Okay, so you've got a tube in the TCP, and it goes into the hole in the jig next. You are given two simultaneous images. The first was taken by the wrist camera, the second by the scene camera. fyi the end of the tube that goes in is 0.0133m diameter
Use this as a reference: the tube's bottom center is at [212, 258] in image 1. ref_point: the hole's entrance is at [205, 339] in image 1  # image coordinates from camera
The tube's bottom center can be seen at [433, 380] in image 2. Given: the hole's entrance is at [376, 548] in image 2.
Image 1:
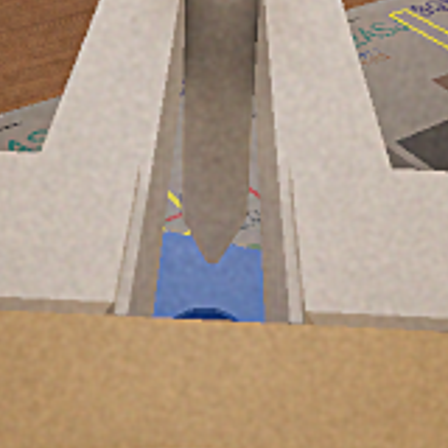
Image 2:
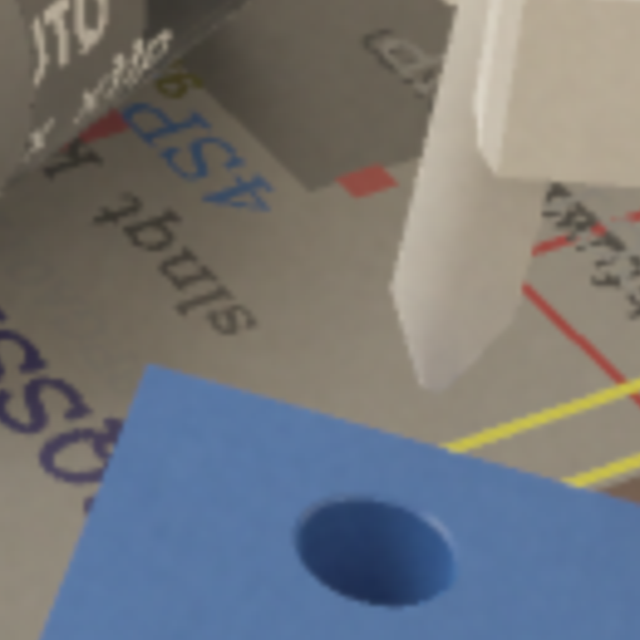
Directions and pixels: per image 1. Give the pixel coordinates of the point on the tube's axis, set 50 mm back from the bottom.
[220, 43]
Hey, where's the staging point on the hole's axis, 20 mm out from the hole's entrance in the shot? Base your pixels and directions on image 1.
[208, 267]
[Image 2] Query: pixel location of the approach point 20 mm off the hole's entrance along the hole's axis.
[410, 412]
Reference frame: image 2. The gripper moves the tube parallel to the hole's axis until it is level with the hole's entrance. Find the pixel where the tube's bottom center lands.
[392, 546]
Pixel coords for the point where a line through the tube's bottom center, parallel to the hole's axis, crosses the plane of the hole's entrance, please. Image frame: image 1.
[209, 346]
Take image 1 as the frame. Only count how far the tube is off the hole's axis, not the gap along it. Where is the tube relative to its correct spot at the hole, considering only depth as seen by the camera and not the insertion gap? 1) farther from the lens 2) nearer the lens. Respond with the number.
2
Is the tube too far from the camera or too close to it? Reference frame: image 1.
Too close to the camera, by 1.8 mm.
